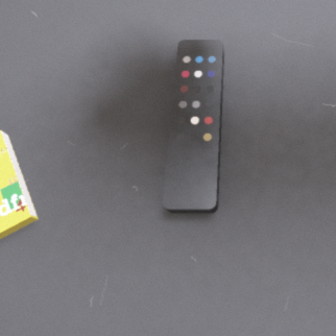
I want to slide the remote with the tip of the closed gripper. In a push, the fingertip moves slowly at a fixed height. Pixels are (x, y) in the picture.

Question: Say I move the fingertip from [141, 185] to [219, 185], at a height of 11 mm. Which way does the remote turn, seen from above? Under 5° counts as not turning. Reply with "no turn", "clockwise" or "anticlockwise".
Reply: anticlockwise
